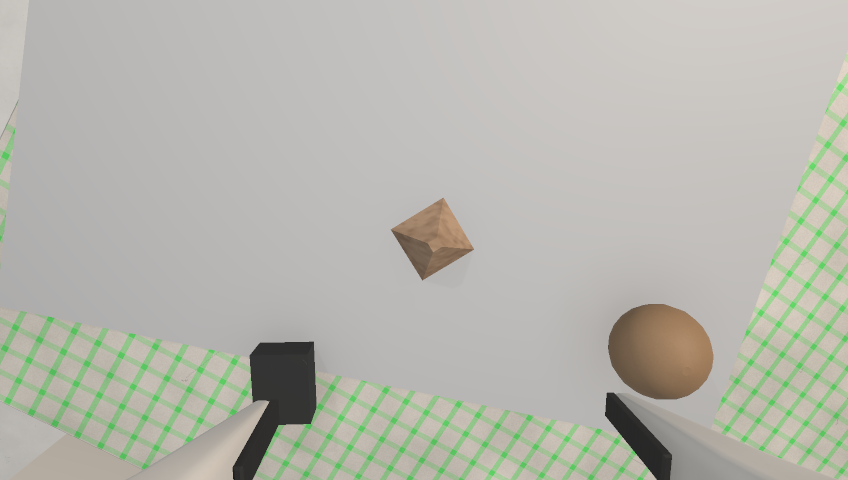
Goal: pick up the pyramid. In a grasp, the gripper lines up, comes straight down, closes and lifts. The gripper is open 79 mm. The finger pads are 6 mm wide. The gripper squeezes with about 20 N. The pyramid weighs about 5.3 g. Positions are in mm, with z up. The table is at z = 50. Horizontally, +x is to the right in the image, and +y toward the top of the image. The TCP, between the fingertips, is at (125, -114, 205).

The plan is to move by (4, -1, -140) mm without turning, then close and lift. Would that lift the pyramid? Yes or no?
No

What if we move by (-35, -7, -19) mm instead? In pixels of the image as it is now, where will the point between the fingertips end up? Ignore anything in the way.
(315, 398)

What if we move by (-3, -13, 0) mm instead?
(431, 455)

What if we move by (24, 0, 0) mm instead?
(542, 404)

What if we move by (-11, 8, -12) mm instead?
(400, 357)

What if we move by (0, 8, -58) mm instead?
(430, 305)

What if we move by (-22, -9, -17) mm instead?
(358, 406)
